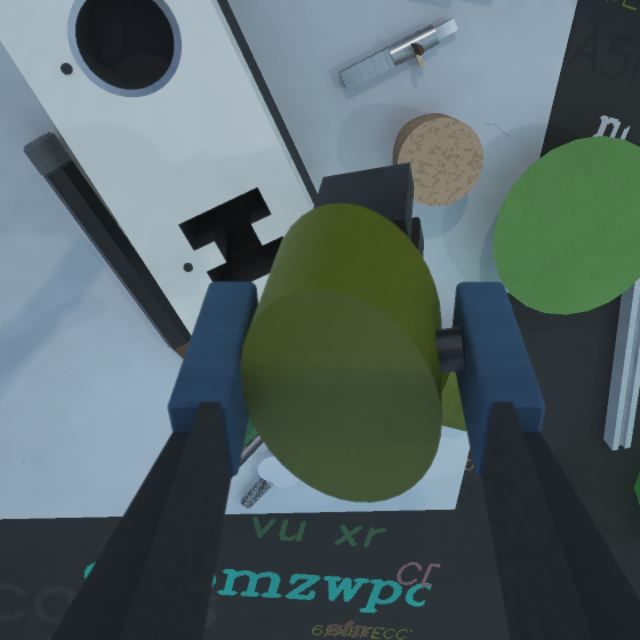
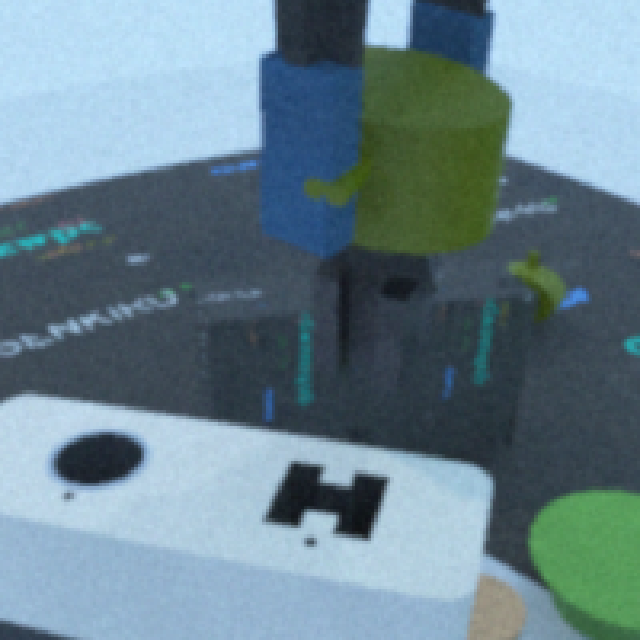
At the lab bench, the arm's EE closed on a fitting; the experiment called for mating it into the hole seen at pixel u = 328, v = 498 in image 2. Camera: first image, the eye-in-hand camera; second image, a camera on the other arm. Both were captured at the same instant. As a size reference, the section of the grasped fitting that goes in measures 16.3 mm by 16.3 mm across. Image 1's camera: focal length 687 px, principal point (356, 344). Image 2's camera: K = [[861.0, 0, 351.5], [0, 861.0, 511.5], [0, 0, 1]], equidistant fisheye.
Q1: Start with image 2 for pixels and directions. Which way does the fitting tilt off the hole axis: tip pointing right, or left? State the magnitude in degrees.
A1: 1 degree right

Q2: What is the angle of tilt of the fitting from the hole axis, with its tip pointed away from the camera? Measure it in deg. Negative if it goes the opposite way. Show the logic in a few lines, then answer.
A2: If it were straight, the fitting would be seen about 62° from end-on
It's seen about 45° from end-on
Its tail end leans 62 - 45 = 17° towards the camera, so its tip points away from the camera
=> +17

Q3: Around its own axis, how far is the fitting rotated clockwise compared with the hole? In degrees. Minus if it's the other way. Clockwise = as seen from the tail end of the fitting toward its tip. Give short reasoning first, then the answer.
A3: Across its tip, its midline runs from (333, 342) to (410, 367)
Matched to the hole, that would run from (331, 347) to (412, 362)
So it's rolled about 10° clockwise
=> +10

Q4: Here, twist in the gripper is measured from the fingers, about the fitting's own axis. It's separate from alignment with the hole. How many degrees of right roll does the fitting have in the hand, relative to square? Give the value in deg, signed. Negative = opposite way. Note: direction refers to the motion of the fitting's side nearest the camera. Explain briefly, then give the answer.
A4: Across its tip, its midline runs from (333, 342) to (410, 367)
Square in the fingers, that would run from (338, 337) to (406, 373)
So it's rolled about 12° right
=> +12

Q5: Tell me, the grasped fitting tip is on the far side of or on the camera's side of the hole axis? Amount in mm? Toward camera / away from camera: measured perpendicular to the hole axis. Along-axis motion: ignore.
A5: 27.8 mm to the far side

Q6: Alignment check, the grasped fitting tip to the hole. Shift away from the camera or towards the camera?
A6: towards
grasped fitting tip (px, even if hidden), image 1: (375, 207)
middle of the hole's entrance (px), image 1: (238, 243)
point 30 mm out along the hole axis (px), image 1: (240, 305)
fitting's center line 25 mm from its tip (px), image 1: (363, 277)
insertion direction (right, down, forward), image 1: [-0.16, -0.48, 0.86]
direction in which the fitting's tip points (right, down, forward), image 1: [0.10, -0.61, 0.79]
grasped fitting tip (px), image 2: (371, 355)
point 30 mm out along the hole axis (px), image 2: (335, 337)
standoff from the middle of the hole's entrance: 12.6 mm
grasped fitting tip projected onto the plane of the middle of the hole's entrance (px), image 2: (367, 412)
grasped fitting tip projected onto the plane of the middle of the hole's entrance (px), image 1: (363, 188)
